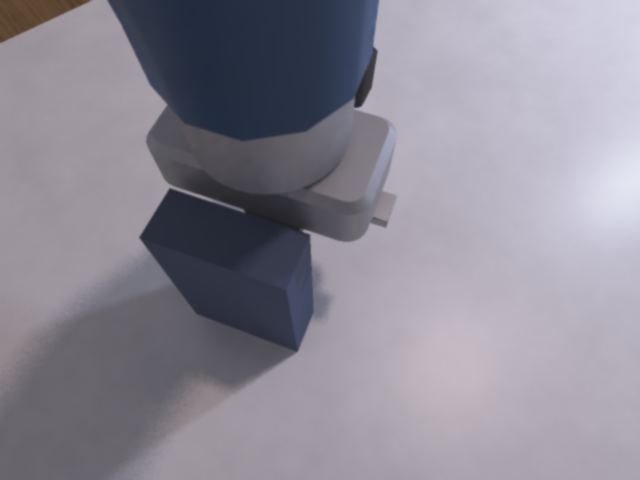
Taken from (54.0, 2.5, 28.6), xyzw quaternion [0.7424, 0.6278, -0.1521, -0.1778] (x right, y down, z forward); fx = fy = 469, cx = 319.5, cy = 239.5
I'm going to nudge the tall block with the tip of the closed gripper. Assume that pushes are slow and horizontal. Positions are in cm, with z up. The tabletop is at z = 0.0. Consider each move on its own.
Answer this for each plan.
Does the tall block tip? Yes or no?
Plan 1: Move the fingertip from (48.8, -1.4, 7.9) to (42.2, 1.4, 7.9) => Yes
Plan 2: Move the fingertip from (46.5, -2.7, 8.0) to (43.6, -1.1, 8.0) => Yes
